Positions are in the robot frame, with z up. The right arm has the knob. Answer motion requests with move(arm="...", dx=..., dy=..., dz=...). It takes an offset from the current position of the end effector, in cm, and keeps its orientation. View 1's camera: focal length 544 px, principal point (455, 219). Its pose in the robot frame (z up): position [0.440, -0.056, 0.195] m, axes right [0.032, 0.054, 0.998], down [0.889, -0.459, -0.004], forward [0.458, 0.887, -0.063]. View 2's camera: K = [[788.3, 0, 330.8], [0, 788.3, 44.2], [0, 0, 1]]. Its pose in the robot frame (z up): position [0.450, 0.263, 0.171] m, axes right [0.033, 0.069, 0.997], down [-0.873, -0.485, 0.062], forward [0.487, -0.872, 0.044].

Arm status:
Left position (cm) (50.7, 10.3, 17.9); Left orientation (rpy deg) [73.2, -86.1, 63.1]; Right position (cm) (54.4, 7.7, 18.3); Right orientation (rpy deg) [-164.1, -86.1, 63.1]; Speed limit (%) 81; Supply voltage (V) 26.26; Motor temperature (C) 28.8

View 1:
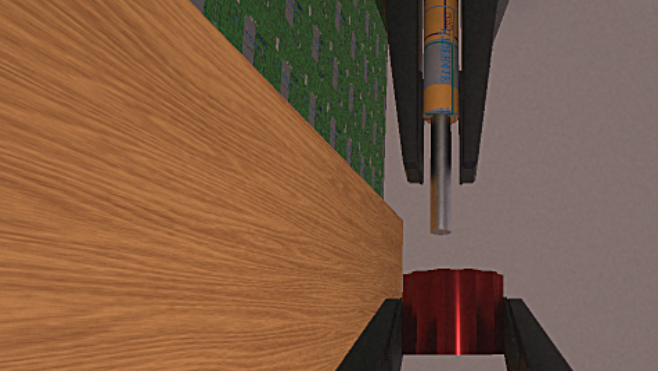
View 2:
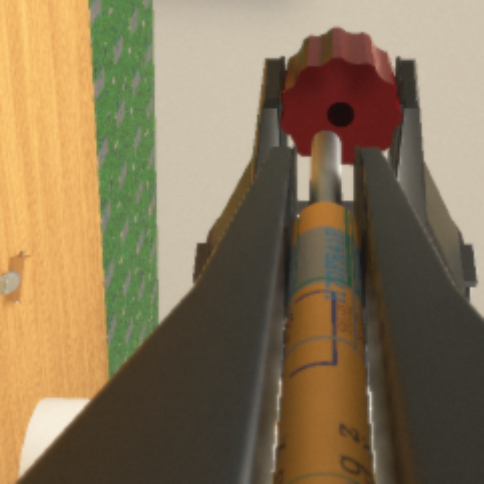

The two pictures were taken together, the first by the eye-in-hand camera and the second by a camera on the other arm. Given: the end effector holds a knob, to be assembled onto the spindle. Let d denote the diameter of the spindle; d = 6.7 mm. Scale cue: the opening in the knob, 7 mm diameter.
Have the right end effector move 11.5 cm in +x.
move(arm="right", dx=11.5, dy=0.0, dz=0.0)

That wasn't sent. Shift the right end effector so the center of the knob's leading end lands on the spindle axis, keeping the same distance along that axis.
move(arm="right", dx=-0.1, dy=-0.2, dz=-0.4)

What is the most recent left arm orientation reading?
[73.2, -86.1, 63.1]
